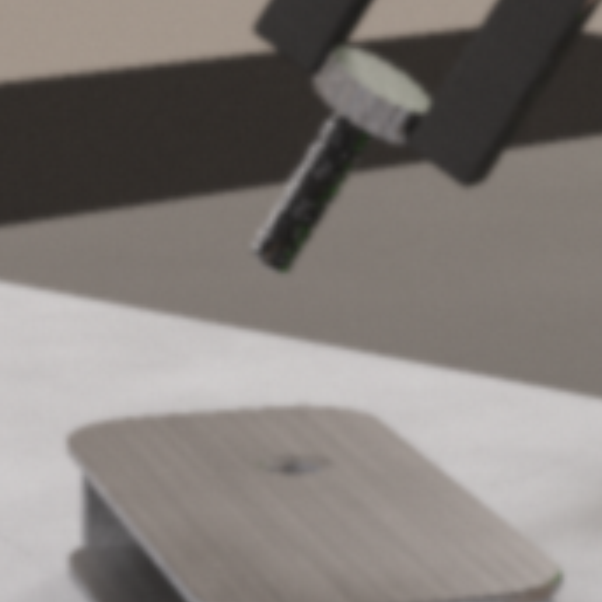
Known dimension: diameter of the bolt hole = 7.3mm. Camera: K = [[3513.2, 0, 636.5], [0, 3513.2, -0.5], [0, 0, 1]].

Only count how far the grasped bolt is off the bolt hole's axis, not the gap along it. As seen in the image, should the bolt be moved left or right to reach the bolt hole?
Right
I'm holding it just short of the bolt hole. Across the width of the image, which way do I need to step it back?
To the right.
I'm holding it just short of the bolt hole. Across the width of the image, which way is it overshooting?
To the left.
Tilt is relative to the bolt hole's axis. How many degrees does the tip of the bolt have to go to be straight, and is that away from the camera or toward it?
11.7°, toward the camera
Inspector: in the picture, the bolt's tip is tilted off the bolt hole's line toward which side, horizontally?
Left
